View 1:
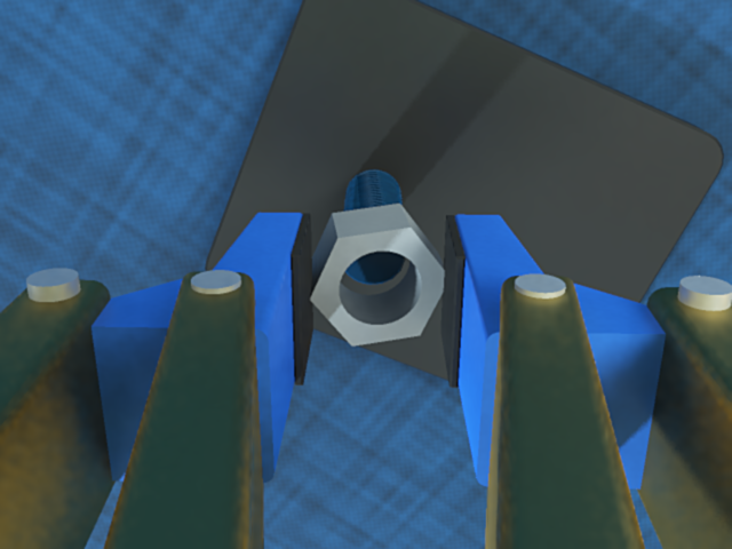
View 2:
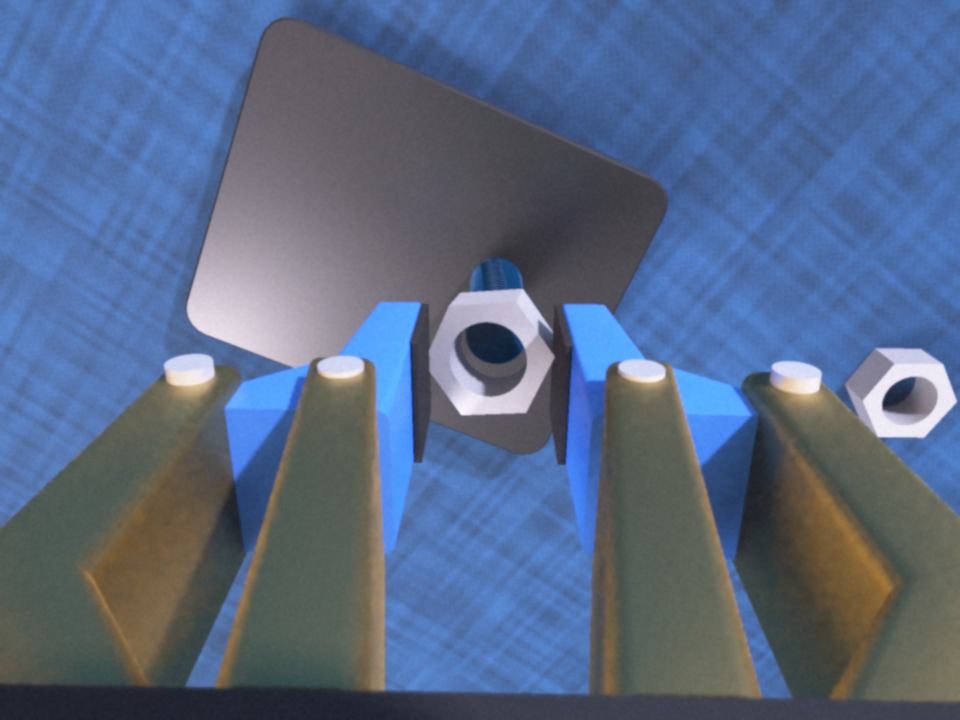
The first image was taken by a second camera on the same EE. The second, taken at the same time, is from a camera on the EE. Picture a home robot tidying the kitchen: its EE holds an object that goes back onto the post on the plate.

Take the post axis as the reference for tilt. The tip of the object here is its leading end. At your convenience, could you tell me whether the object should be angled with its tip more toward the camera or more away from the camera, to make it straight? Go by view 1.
Away
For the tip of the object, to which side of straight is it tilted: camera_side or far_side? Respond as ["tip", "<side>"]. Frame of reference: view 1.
["tip", "camera_side"]
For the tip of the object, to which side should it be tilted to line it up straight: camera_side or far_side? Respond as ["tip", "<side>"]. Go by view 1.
["tip", "far_side"]
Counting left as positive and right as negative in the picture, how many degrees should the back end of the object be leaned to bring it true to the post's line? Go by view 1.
8°
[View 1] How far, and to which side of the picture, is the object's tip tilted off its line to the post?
8° to the left
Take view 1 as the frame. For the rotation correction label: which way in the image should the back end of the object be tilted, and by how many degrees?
Left, 8°
